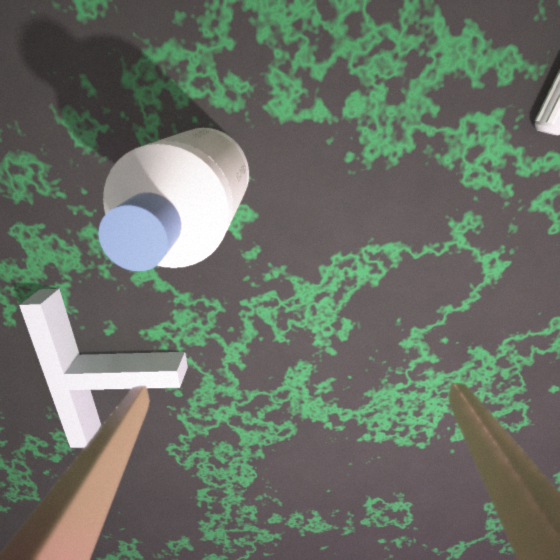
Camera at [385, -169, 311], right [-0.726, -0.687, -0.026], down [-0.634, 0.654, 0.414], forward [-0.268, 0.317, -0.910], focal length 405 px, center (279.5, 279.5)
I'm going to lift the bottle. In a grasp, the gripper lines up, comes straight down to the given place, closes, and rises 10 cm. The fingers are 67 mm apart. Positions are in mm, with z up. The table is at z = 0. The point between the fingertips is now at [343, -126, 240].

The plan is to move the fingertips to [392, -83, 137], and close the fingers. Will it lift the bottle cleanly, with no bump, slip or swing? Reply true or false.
true

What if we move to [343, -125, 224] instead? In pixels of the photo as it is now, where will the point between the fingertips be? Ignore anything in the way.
[293, 352]

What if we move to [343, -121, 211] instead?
[281, 337]
